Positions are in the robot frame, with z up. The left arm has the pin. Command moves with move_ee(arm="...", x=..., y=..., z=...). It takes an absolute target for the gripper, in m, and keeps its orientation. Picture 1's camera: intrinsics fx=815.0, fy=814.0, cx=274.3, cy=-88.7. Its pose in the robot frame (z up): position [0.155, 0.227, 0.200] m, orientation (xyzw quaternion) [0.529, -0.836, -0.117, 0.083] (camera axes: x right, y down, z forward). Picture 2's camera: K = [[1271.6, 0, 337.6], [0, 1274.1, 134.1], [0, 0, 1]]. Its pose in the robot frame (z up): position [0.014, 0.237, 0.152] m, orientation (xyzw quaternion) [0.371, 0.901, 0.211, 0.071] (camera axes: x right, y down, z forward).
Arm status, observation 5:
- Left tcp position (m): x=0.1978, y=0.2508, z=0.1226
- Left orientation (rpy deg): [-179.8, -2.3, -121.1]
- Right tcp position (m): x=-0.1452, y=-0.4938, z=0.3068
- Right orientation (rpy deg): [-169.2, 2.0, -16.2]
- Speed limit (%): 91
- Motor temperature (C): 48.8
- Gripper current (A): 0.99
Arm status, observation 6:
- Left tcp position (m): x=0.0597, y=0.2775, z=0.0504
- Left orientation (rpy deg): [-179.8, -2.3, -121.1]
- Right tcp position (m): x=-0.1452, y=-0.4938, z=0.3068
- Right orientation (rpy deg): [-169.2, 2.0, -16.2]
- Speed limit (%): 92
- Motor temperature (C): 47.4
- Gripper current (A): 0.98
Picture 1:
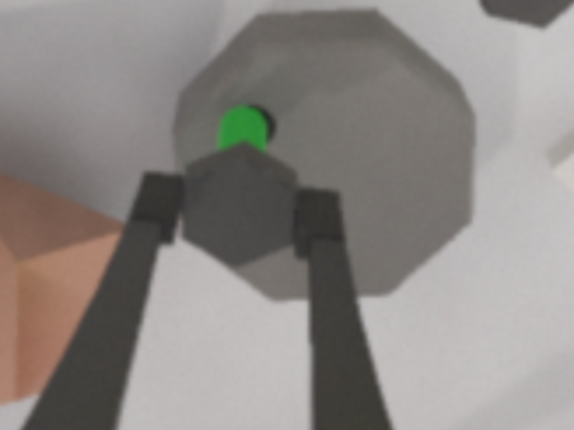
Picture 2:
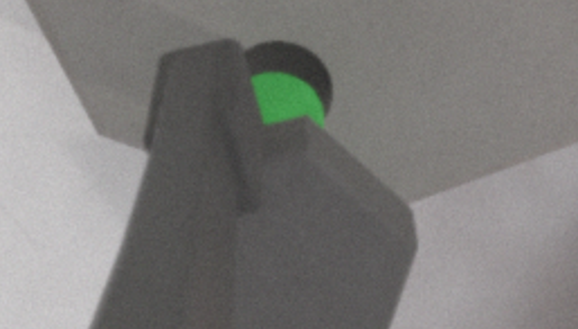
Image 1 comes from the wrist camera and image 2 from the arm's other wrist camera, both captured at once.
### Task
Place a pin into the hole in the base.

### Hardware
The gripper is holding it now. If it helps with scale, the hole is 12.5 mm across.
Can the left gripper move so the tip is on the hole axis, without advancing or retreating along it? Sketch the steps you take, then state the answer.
Now at x=0.0597, y=0.2775, z=0.0504
Move by x=-0.0020, y=-0.0014, z=0.0000
x: 0.0597 - 0.0020 = 0.0577
y: 0.2775 - 0.0014 = 0.2761
z: 0.0504 + 0.0000 = 0.0504
Final answer: move_ee(arm="left", x=0.0577, y=0.2761, z=0.0504)

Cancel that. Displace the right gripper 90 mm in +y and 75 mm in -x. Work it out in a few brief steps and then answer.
Now at x=-0.1452, y=-0.4938, z=0.3068
Move by x=-0.0750, y=0.0900, z=0.0000
x: -0.1452 - 0.0750 = -0.2202
y: -0.4938 + 0.0900 = -0.4038
z: 0.3068 + 0.0000 = 0.3068
Final answer: move_ee(arm="right", x=-0.2202, y=-0.4038, z=0.3068)

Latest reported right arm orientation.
[-169.2, 2.0, -16.2]
